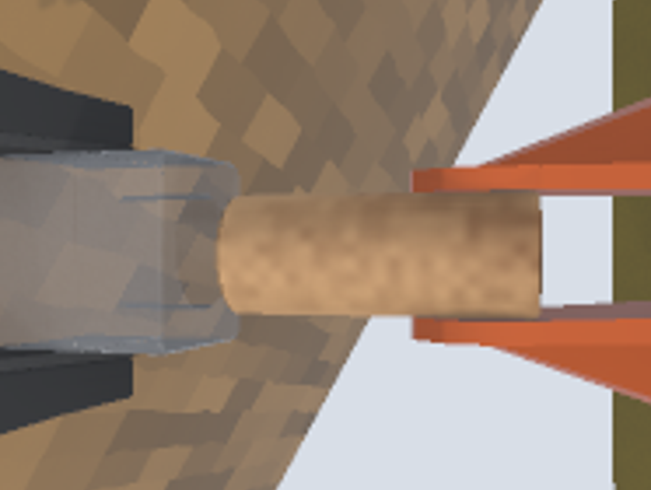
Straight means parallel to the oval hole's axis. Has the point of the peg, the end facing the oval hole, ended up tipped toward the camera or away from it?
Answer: Toward the camera

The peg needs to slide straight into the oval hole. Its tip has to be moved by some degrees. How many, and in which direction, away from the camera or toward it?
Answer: 3 degrees, away from the camera.

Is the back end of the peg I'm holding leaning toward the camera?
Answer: No.

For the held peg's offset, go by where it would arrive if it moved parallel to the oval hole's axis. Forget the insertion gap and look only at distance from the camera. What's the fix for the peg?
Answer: Move it away from the camera.

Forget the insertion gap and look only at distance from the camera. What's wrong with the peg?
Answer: Too close to the camera.
